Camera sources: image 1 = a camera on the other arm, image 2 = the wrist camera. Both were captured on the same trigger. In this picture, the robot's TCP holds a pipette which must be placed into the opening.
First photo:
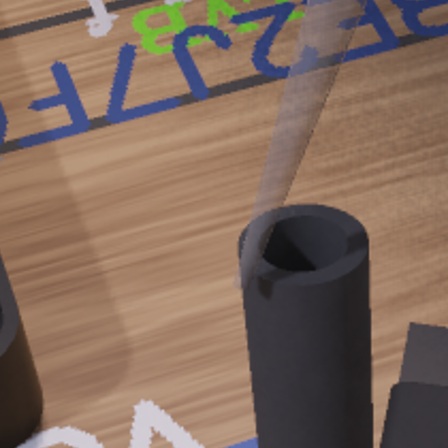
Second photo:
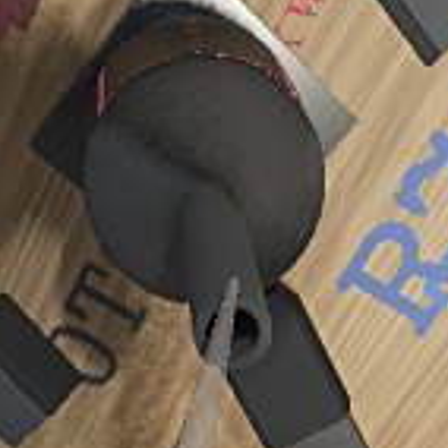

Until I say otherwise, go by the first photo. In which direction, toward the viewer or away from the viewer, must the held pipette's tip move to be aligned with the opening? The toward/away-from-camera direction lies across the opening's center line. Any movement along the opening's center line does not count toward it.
away
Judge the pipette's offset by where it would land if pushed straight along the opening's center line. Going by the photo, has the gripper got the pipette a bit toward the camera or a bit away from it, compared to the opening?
A bit toward the camera, 5.7 mm.
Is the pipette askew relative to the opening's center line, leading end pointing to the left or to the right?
left
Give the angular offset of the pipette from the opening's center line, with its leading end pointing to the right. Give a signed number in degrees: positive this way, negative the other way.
-20
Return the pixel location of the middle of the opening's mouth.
(303, 243)
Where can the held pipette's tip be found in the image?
(241, 285)
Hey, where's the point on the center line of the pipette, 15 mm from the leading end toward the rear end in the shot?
(289, 141)
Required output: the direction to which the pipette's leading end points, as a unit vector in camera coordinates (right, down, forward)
[-0.30, 0.73, 0.61]
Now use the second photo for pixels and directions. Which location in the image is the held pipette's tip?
(234, 281)
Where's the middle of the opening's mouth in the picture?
(232, 333)
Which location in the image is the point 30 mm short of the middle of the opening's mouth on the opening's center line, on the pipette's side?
(251, 432)
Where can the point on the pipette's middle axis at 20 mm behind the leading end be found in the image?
(212, 373)
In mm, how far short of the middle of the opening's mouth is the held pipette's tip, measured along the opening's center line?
0.4 mm
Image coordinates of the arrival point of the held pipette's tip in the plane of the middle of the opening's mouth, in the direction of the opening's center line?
(234, 280)
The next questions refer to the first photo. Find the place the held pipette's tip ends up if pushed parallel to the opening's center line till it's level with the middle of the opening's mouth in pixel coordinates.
(241, 288)
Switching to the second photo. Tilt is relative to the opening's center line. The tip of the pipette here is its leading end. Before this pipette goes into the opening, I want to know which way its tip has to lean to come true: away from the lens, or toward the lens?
Away from the lens
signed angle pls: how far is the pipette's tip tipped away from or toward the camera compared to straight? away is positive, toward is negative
-12°
